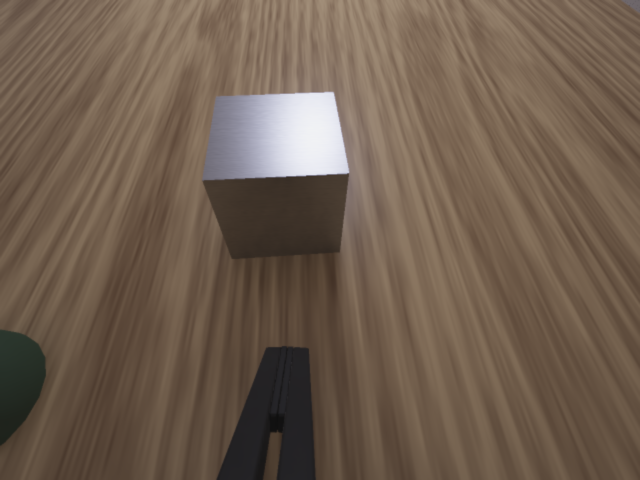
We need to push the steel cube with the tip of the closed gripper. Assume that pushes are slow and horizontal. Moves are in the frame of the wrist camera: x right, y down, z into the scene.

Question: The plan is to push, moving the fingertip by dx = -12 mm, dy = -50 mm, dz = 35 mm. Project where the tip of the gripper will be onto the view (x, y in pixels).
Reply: [267, 219]

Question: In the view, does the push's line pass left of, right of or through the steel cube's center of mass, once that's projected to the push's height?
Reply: Left of it

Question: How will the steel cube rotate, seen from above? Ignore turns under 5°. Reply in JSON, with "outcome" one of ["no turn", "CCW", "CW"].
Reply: {"outcome": "CW"}
